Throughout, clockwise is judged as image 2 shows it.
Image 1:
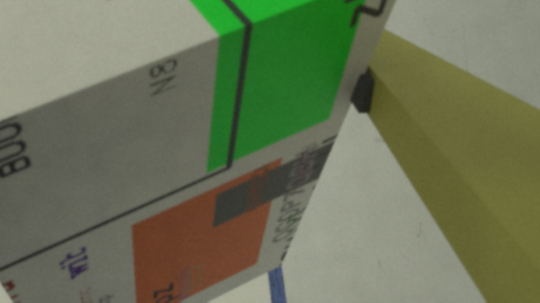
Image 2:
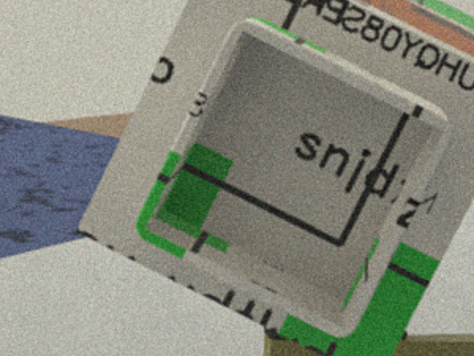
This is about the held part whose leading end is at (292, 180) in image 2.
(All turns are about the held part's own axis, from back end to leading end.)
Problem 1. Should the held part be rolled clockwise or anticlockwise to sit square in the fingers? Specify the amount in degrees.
24° anticlockwise
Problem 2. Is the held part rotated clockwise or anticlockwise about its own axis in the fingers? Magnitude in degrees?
24° clockwise
